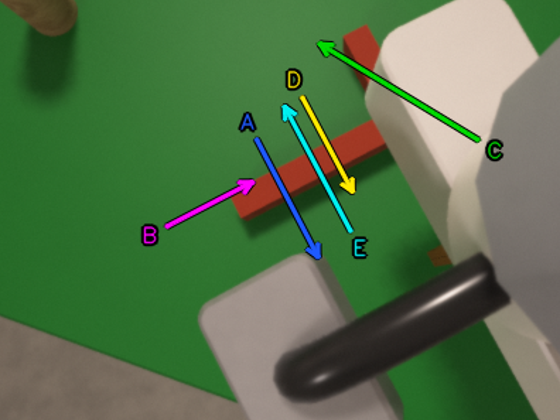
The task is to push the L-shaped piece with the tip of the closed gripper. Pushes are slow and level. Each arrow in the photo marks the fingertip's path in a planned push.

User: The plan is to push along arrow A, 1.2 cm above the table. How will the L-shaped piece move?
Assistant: It slides, and turns counterclockwise by about 40° (seen from above).
